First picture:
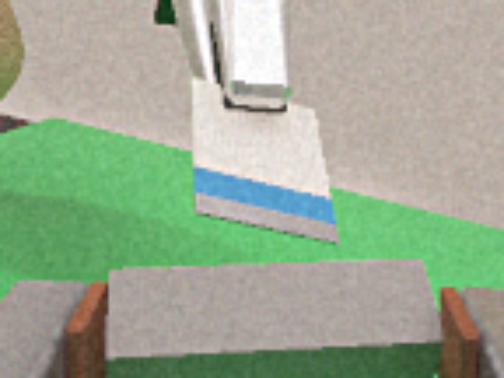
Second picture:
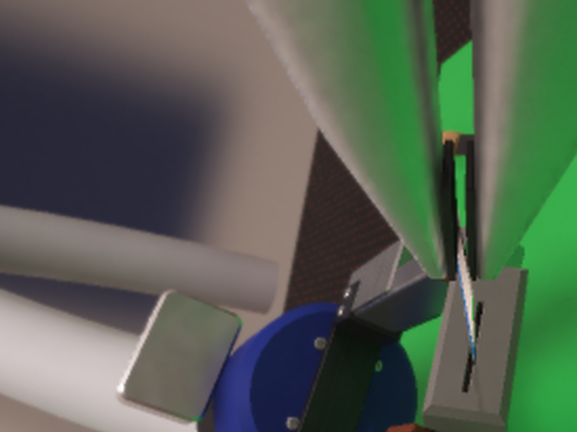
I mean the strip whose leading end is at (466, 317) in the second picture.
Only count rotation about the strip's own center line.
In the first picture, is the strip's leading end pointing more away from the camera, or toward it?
Toward
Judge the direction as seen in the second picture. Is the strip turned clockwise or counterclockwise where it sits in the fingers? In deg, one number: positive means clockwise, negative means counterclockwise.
-11
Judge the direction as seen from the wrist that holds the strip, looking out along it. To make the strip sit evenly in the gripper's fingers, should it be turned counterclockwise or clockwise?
Clockwise
